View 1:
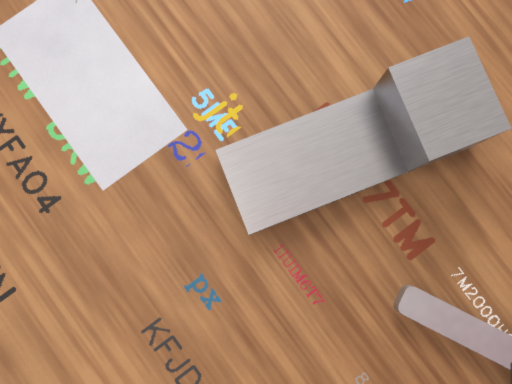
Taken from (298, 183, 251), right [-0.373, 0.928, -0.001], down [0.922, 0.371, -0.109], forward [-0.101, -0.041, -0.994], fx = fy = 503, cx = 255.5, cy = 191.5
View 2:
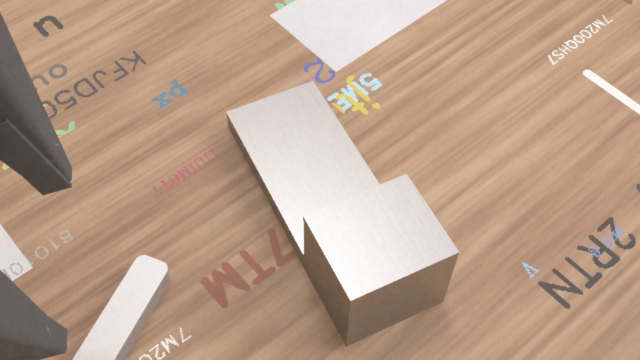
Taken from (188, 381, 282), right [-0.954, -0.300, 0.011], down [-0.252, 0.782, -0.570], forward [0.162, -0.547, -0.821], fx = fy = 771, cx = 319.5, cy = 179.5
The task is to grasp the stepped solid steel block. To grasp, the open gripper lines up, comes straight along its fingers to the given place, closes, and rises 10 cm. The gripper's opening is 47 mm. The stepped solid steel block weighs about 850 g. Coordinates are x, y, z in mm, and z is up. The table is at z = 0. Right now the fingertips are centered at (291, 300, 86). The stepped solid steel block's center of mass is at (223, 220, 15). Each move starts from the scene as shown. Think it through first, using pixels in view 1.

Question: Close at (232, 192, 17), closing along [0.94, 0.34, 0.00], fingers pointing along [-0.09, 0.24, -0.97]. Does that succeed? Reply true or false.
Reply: Open fingertips: (324, 173) and (326, 76)
Their height above the table: 17 mm
Way in: clear.
Between the pads: nothing. They close 5 mm short of it.
Answer: false

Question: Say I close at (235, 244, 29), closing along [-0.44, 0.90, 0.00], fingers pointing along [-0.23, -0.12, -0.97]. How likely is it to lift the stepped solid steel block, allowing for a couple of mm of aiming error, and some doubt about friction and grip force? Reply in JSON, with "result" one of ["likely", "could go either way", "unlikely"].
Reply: Open fingertips: (383, 171) and (488, 163)
Their height above the table: 29 mm
Way in: clear.
The fingers overlap it by 9 mm from their tips.
They meet a corner or a slope.
That's too steep for friction to hold.
Answer: {"result": "unlikely"}
